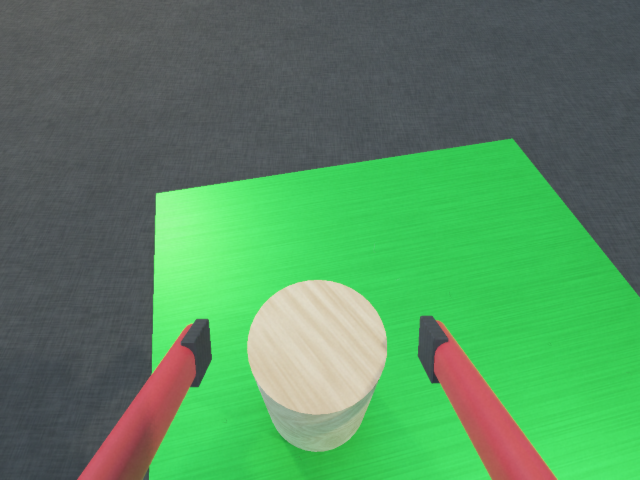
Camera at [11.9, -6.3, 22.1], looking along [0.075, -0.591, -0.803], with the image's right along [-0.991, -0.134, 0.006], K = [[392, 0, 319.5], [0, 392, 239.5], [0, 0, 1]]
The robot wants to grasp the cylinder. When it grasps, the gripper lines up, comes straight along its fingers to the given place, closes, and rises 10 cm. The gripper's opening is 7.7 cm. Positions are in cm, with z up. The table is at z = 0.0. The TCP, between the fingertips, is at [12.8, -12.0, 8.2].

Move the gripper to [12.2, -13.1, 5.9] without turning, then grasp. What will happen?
It's held firmly, and lifts cleanly.

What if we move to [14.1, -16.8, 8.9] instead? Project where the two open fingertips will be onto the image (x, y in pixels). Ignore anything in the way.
[210, 224] and [388, 223]

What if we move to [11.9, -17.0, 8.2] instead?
[264, 235] and [437, 233]
